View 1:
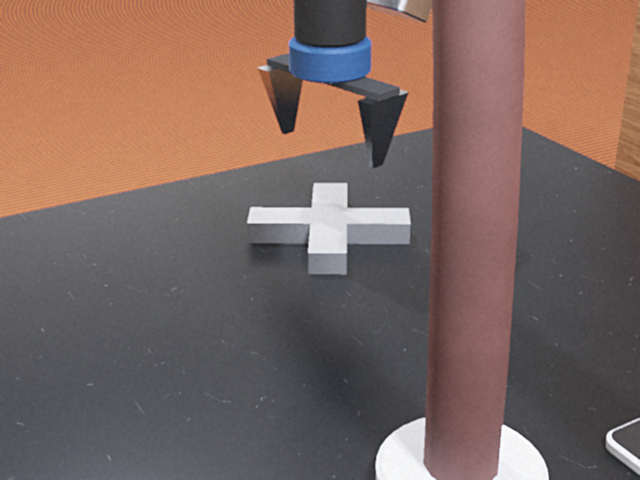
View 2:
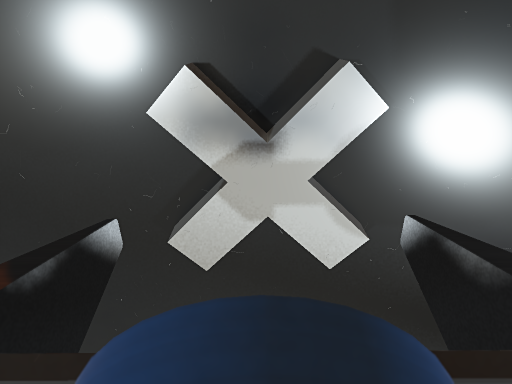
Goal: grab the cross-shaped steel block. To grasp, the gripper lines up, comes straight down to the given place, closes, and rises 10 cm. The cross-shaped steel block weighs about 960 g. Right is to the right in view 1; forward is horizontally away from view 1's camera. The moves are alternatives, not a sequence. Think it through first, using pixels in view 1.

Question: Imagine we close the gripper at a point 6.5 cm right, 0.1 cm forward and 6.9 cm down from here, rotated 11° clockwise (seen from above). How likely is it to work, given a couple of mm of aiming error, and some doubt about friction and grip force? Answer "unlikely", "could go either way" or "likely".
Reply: Open fingertips: (374, 204) and (447, 248)
Their height above the table: 0.5 cm
Way in: clear.
The fingers overlap it by 1.3 cm from their tips.
They meet a corner or a slope.
That's too steep for friction to hold.
Answer: unlikely

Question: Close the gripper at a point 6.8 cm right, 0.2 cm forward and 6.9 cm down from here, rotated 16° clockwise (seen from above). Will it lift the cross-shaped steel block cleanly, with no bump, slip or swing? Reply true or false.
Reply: Open fingertips: (382, 203) and (445, 249)
Their height above the table: 0.5 cm
Way in: clear.
The fingers overlap it by 1.3 cm from their tips.
They meet a corner or a slope.
That's too steep for friction to hold.
Answer: false
